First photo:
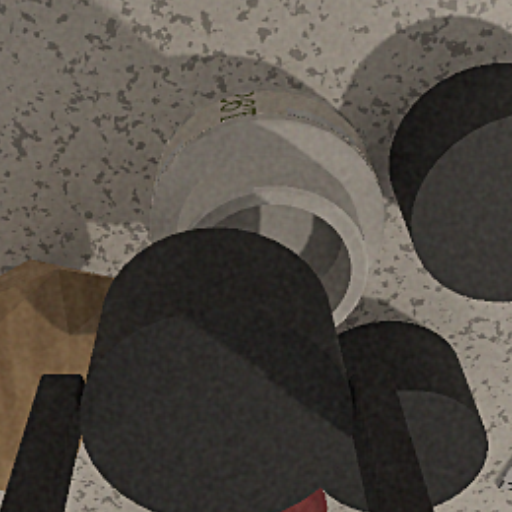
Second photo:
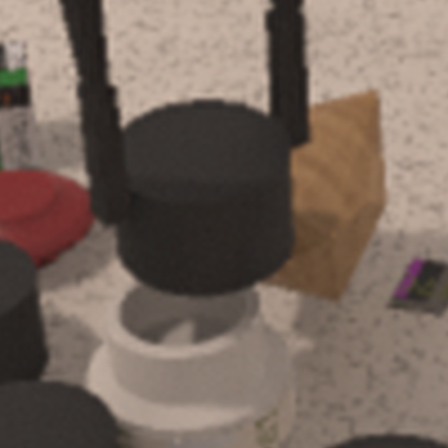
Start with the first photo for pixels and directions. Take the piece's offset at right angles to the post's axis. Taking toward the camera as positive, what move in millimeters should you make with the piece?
4 mm
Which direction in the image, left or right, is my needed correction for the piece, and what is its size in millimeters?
Right, 12 mm
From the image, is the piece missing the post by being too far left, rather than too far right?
Yes
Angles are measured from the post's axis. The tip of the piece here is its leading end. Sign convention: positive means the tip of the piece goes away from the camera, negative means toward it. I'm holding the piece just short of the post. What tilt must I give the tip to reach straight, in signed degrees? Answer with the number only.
-4
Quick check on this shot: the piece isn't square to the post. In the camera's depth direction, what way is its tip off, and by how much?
Away from the camera, 4°
